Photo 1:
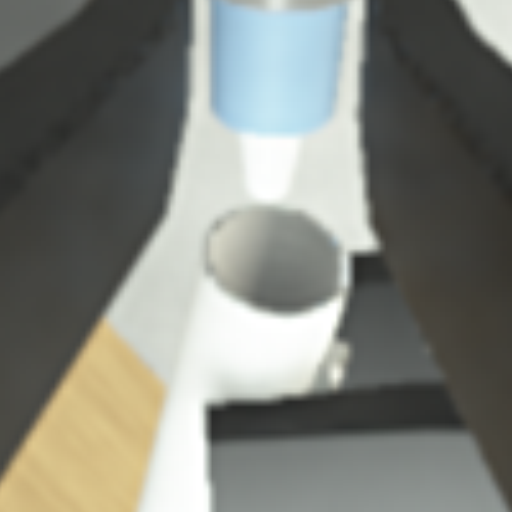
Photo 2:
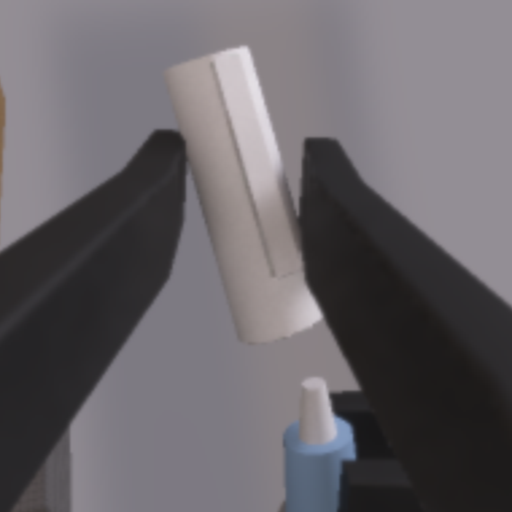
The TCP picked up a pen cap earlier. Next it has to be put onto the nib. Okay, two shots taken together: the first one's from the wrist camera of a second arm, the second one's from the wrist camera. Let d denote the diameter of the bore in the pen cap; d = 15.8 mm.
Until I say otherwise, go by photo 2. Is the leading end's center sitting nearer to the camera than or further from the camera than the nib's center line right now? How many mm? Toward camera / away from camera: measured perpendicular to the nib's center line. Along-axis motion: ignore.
Nearer, 2 mm

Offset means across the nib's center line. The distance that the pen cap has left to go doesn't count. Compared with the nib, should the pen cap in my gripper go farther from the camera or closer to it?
It should go farther from the camera.

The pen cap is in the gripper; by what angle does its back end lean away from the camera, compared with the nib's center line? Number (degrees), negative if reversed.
7

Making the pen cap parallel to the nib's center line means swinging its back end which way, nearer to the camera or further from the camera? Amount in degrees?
Nearer, 7°

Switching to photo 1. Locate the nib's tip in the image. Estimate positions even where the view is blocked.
(267, 186)

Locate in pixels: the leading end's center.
(276, 258)

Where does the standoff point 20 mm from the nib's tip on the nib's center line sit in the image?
(258, 337)

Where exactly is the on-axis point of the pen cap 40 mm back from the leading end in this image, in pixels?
(216, 476)

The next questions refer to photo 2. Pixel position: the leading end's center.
(282, 325)

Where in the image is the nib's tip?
(313, 383)

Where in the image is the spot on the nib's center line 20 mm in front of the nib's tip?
(305, 284)

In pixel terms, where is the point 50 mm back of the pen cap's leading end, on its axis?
(211, 79)

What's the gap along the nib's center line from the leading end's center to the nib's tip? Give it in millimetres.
13 mm

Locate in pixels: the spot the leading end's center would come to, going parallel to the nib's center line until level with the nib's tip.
(287, 391)

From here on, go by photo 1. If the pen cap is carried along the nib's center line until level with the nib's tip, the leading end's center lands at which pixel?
(283, 160)

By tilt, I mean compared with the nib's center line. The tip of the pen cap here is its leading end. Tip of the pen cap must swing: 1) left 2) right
1

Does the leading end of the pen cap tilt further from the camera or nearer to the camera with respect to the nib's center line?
Nearer

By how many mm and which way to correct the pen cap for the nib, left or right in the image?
2 mm left
